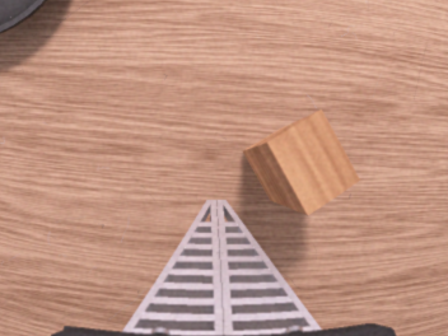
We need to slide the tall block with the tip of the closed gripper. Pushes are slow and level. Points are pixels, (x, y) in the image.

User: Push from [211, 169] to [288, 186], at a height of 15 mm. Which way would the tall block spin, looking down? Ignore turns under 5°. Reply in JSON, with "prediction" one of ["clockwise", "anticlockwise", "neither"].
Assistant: {"prediction": "anticlockwise"}
